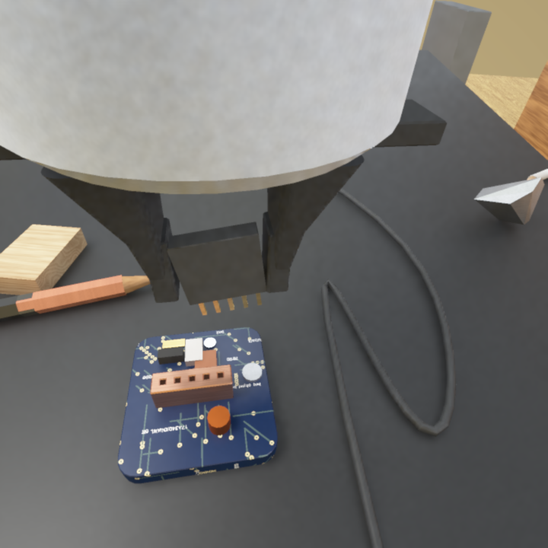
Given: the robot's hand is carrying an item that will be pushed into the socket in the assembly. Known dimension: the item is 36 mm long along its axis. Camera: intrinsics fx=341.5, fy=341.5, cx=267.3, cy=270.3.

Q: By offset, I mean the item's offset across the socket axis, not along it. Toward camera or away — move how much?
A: 15.1 mm toward the camera.

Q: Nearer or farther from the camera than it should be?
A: farther

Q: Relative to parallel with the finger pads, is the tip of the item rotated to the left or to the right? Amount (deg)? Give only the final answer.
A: right, 7°

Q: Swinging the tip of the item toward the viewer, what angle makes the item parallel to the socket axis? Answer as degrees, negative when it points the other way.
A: 5

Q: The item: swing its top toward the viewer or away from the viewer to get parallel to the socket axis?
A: away

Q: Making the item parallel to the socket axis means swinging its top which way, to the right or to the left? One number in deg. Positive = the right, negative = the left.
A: 8

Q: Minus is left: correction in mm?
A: -17.5 mm

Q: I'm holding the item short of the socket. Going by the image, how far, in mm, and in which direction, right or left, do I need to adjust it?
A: 17.5 mm, left
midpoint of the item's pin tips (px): (232, 308)
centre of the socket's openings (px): (191, 378)
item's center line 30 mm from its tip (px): (216, 249)
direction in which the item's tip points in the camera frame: [0.08, 0.67, 0.74]
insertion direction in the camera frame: [-0.03, 0.75, 0.66]
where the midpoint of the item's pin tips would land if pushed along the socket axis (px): (234, 336)
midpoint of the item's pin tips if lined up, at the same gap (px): (185, 350)
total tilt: 9°
